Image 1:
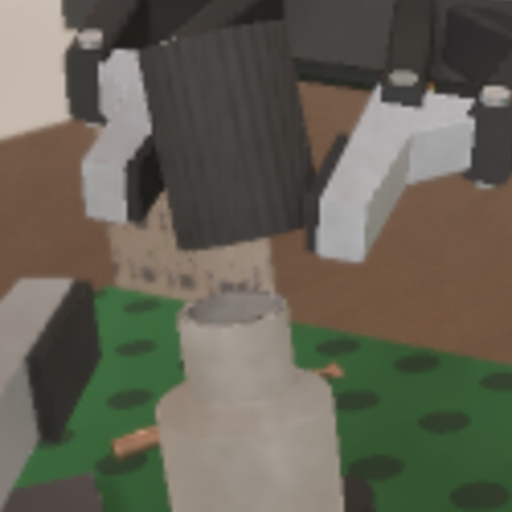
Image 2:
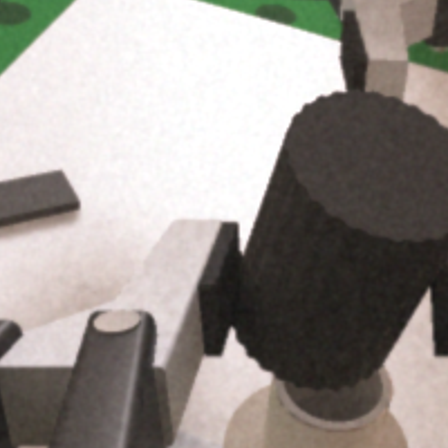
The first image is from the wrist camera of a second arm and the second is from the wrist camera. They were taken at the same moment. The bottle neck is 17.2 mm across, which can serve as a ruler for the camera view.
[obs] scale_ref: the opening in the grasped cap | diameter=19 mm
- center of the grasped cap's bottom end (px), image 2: (312, 317)
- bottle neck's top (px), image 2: (333, 381)
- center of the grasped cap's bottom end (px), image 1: (251, 233)
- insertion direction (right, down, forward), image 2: [-0.19, 0.71, 0.68]
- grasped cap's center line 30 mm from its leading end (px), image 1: (211, 37)
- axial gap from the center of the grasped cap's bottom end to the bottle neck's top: 11.9 mm
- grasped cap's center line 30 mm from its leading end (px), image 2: (385, 162)

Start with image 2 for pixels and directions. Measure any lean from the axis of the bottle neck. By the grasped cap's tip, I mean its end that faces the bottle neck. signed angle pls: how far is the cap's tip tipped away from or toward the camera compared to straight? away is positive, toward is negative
+6°

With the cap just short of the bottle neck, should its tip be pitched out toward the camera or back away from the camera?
Out toward the camera

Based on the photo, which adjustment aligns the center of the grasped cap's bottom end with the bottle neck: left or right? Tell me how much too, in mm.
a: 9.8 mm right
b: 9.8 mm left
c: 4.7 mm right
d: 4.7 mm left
c

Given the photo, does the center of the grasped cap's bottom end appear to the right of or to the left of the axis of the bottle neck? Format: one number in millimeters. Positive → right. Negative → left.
-4.7
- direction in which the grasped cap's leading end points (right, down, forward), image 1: [0.18, 0.96, 0.23]
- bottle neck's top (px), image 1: (231, 307)
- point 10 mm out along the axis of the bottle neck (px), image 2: (344, 334)
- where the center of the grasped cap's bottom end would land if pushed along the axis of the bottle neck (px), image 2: (301, 375)

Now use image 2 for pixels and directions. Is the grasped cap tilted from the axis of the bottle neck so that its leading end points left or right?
left

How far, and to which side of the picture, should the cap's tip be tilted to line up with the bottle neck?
9° to the right
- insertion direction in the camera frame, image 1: [0.06, 0.93, 0.37]
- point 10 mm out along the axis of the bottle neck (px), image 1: (224, 245)
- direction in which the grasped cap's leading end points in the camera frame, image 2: [-0.33, 0.59, 0.73]
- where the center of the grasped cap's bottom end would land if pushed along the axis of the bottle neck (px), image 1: (259, 307)

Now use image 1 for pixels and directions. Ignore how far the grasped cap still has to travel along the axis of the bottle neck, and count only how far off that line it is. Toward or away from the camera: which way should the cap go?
Away from the camera
